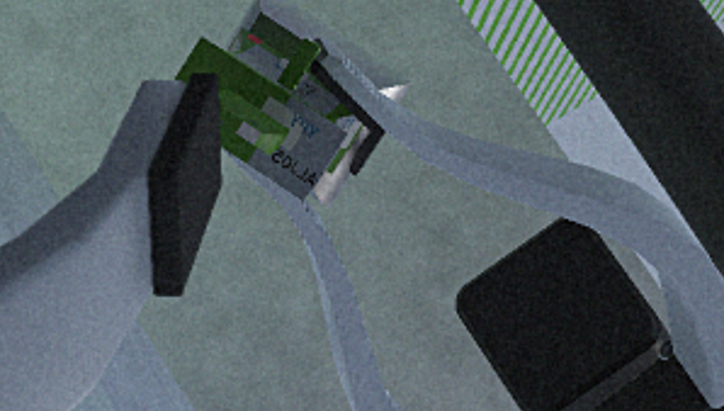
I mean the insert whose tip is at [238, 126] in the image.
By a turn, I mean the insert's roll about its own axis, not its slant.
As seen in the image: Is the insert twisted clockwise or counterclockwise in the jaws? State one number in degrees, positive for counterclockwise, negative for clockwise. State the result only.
17.2
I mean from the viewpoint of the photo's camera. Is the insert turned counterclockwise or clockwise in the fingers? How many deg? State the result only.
counterclockwise, 17.2°
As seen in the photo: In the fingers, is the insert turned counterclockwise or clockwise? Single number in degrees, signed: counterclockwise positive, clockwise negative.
17.2
